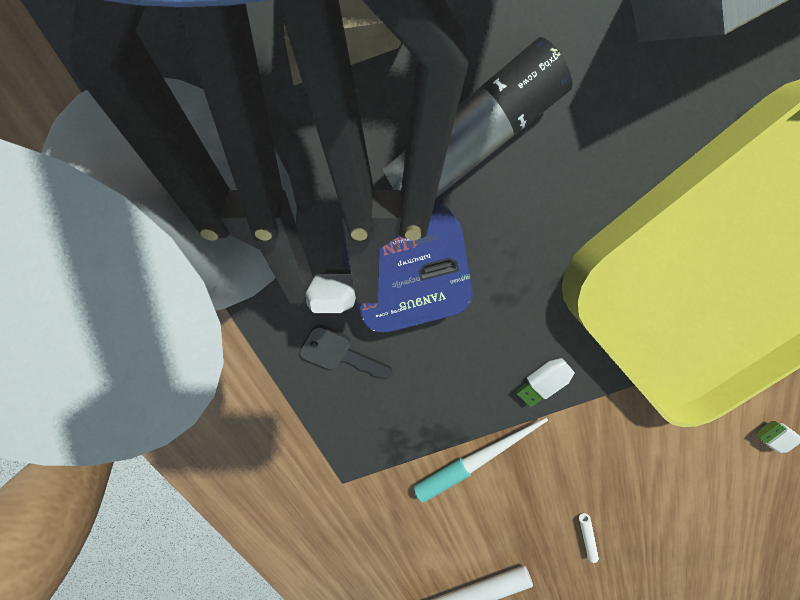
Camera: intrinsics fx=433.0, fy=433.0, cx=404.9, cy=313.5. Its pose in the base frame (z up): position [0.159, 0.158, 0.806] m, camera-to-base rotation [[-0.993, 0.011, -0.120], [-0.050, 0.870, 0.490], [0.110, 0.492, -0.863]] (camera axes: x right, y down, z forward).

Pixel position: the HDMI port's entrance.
(438, 268)
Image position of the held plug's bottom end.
(339, 274)
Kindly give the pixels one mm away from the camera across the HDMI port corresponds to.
2.2
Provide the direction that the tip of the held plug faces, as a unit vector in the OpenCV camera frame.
[0.00, -0.43, 0.90]
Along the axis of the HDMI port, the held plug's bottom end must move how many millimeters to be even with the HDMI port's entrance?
2.7 mm
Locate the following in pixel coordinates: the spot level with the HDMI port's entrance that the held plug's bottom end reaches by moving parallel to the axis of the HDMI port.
(339, 271)
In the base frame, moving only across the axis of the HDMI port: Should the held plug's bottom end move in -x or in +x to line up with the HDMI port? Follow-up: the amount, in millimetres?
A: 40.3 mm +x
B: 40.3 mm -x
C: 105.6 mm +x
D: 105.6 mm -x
B
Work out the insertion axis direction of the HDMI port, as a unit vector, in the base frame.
[0.00, 0.00, -1.00]
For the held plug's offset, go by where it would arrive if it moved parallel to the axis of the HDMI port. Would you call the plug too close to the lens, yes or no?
Yes
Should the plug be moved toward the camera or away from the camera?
away from the camera
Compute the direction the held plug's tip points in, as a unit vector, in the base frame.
[-0.11, 0.06, -0.99]
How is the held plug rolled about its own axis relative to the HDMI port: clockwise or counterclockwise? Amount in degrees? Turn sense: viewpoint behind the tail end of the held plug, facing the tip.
13° clockwise
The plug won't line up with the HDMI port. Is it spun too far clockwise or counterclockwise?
It's spun 13° too far clockwise.
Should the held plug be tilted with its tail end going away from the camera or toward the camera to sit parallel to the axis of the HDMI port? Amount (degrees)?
5° away
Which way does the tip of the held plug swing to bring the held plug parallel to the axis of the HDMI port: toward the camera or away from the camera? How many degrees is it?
5° toward
